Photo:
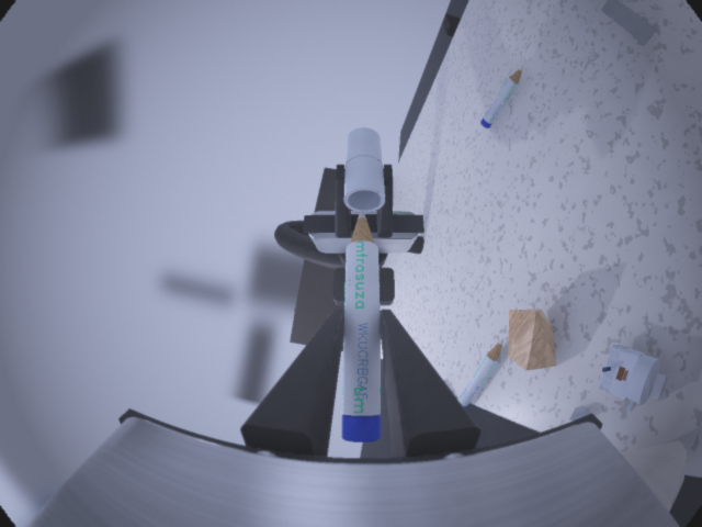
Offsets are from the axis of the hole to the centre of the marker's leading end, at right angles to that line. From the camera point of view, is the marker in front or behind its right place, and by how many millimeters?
Behind, 5 mm
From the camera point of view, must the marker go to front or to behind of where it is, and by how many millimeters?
To front, 5 mm
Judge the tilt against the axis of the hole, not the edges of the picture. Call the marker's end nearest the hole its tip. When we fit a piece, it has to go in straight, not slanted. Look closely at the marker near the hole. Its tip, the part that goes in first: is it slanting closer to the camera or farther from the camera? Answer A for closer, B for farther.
B
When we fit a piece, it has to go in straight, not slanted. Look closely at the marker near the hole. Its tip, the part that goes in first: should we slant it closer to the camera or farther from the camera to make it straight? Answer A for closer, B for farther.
A
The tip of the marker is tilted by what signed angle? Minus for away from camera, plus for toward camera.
-3.8°
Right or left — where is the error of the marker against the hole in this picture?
Left
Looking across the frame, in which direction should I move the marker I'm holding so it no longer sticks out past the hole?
To the right.
